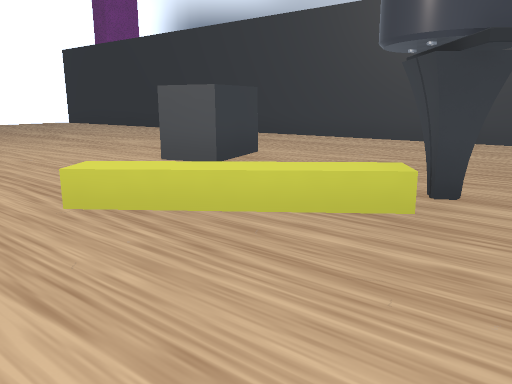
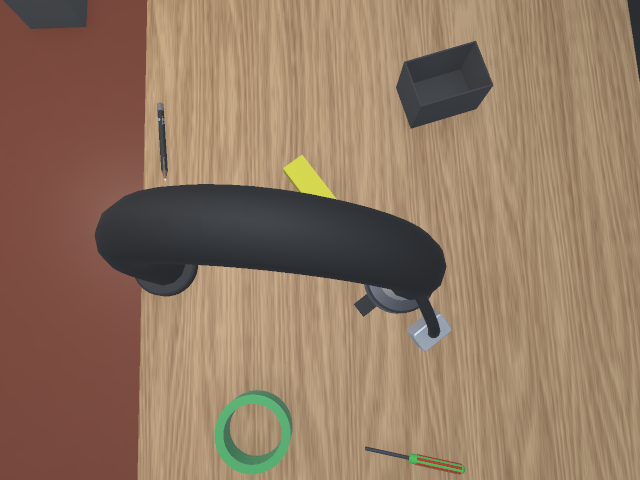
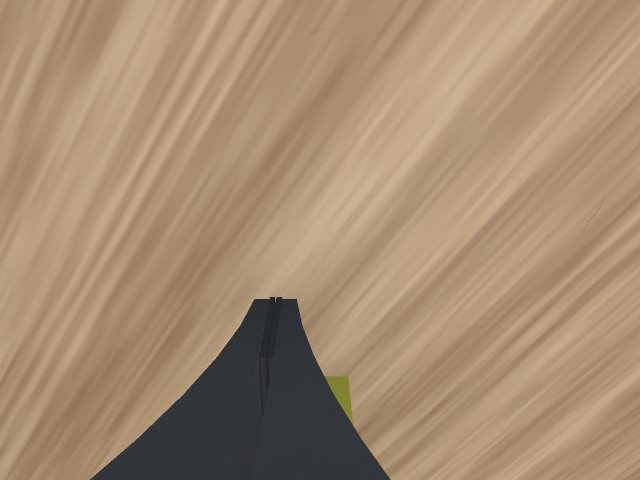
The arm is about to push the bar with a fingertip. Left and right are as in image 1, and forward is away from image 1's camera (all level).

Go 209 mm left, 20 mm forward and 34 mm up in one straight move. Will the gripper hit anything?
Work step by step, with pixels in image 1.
Path of the gripper's tip: (443, 198) to (103, 141)
Height above the table: 5 mm to 39 mm
After 13 mm, a finger hits the bar at (404, 164).
Answer: Yes.
